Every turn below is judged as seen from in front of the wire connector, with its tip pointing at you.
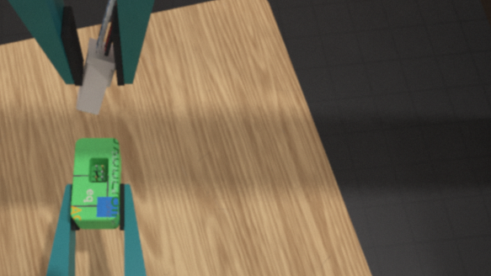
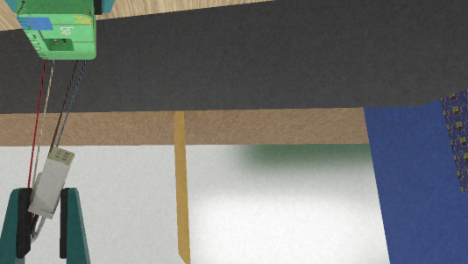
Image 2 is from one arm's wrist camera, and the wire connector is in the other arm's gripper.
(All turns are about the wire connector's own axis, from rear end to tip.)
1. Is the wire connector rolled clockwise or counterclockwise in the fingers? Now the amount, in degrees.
4° clockwise
